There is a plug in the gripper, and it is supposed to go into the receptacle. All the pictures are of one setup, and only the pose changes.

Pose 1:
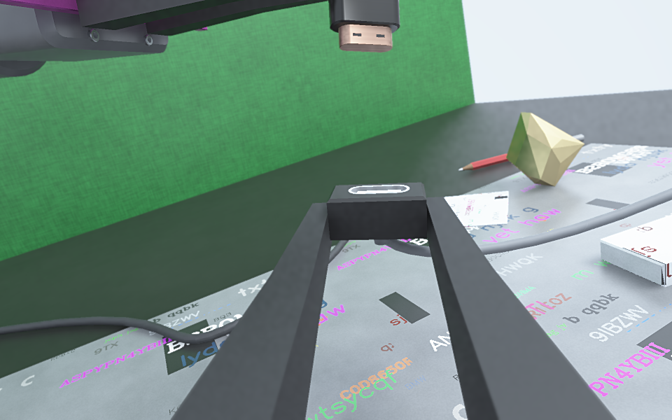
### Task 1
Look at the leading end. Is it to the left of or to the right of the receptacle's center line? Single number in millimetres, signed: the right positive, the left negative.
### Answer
-2

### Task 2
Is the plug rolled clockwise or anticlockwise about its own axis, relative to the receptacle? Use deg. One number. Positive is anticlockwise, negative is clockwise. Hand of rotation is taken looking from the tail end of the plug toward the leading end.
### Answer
23

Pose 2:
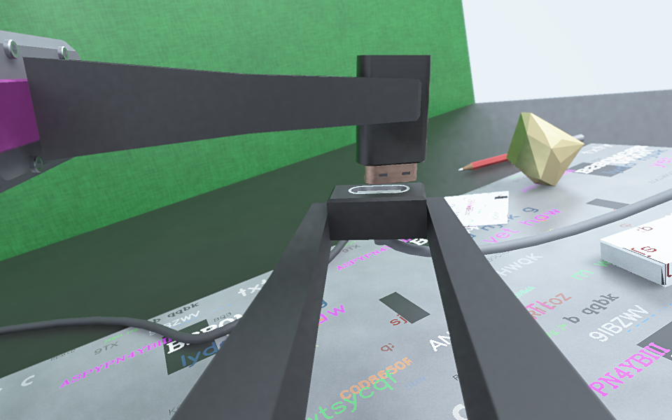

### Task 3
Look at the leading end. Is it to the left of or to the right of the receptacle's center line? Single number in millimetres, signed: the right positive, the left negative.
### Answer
4

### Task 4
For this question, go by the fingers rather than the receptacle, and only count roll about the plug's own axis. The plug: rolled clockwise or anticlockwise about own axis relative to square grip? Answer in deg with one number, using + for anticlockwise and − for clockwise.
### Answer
6

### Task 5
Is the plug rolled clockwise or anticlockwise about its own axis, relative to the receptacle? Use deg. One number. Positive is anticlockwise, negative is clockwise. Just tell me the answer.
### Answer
24

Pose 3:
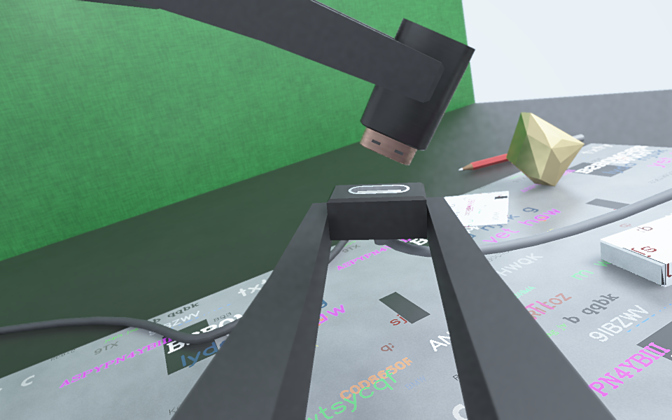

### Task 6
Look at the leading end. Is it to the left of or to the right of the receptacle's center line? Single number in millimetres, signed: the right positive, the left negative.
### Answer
3

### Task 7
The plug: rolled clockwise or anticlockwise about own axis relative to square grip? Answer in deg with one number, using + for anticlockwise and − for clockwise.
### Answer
0

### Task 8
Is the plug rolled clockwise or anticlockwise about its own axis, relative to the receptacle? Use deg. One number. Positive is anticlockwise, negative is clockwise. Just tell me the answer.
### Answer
-3

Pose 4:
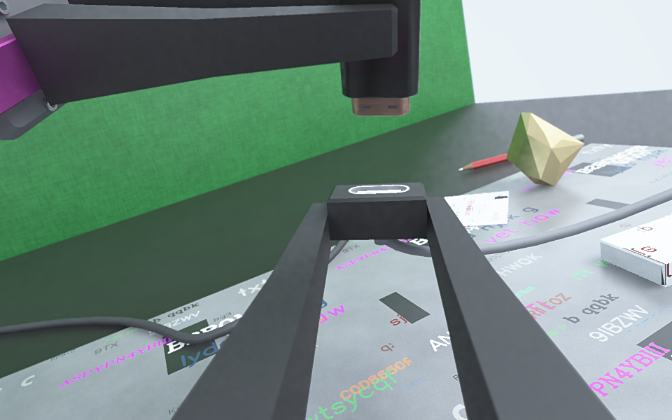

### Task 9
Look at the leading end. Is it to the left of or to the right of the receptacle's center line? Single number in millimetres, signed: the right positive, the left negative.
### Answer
2

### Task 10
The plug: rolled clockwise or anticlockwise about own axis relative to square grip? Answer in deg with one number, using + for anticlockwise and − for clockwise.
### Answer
-4

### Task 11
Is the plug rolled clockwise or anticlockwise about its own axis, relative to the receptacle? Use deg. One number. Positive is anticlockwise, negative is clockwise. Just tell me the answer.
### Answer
-4

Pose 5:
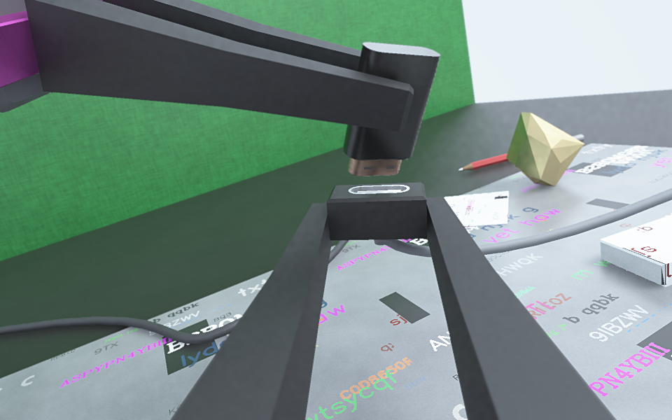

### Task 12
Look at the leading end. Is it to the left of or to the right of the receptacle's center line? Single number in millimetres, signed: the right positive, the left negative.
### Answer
-2

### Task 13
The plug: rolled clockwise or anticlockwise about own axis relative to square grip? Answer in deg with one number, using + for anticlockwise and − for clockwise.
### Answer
28

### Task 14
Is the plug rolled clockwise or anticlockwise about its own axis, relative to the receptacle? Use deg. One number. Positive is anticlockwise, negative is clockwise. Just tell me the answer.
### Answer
28

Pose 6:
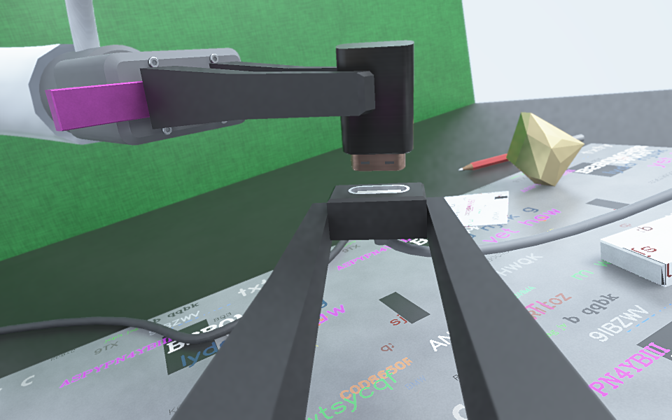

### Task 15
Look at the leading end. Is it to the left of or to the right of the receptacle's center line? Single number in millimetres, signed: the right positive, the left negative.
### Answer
0

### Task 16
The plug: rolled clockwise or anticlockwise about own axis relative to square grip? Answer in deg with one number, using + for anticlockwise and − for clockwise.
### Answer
30

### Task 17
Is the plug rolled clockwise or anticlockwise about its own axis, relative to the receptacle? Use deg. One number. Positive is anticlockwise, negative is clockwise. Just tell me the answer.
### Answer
-1

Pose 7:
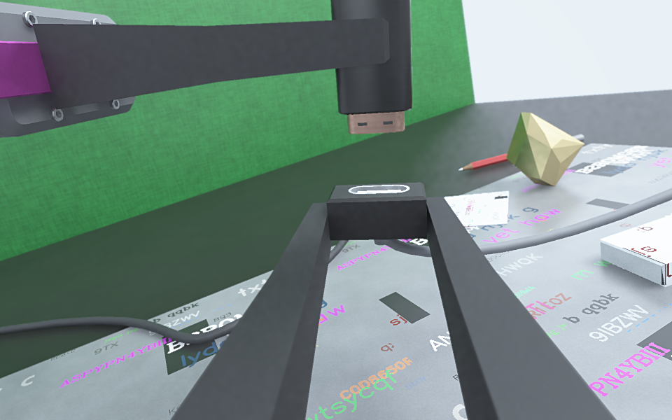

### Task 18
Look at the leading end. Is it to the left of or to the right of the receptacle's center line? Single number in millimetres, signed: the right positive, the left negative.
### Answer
0

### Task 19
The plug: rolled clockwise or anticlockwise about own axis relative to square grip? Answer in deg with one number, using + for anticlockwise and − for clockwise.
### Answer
0

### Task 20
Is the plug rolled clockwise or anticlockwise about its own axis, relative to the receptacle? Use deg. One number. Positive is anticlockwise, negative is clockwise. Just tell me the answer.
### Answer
0
